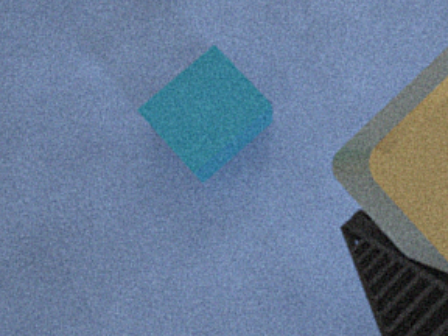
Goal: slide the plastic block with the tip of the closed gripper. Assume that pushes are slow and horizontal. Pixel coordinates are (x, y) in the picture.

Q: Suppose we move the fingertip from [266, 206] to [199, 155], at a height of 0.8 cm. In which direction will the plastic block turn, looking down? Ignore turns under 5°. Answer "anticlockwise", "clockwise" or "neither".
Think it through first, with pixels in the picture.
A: In the picture, it goes mostly left.
The center of mass is at [208, 116]. Projected to the push's height, it's at [210, 120].
The push's line passes below the center of mass.
Pushing left, below the center of mass, turns it clockwise.
Answer: clockwise
